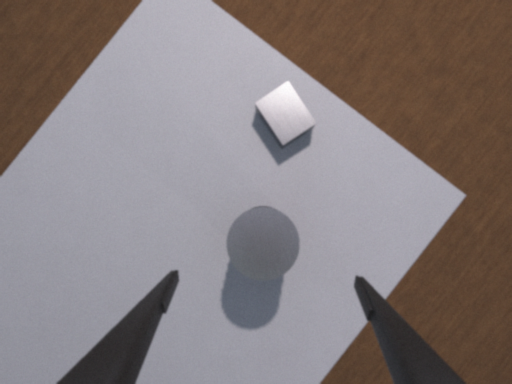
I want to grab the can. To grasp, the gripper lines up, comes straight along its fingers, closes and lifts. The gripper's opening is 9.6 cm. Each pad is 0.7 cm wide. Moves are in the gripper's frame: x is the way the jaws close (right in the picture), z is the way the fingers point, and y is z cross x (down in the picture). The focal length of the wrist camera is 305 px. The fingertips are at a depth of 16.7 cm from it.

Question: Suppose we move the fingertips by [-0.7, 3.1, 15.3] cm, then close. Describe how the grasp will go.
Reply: It slips out as the fingers close.
